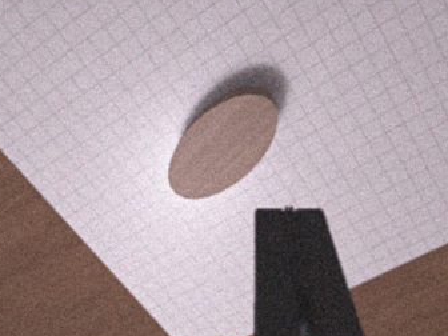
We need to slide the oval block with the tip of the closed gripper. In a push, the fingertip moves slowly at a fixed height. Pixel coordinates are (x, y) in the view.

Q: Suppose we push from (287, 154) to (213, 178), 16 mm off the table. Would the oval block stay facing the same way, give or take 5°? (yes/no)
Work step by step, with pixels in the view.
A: In the view, it goes mostly left.
The center of mass is at (222, 142).
The push's line passes below the center of mass.
Pushing left, below the center of mass, turns it clockwise.
Answer: no
